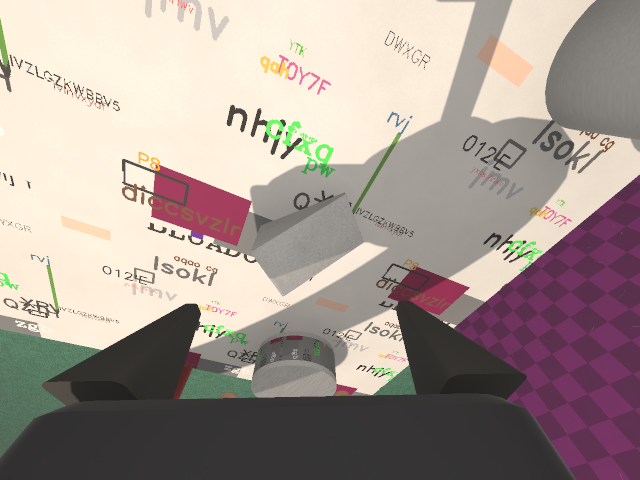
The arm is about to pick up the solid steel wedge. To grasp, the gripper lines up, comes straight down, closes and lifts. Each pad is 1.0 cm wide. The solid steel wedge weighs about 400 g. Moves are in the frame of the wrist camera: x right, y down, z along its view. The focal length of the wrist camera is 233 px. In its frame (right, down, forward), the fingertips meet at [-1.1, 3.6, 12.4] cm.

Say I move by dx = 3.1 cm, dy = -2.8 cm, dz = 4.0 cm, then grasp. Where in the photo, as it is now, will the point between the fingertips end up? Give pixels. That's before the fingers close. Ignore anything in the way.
[347, 251]

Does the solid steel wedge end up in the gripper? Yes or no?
No

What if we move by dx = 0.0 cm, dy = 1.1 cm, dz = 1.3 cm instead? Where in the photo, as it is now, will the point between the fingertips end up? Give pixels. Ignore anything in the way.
[300, 320]

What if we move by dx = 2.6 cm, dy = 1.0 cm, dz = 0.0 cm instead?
[346, 325]

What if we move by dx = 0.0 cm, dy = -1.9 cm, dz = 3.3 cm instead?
[303, 264]

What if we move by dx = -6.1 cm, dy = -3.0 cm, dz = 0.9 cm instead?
[193, 250]
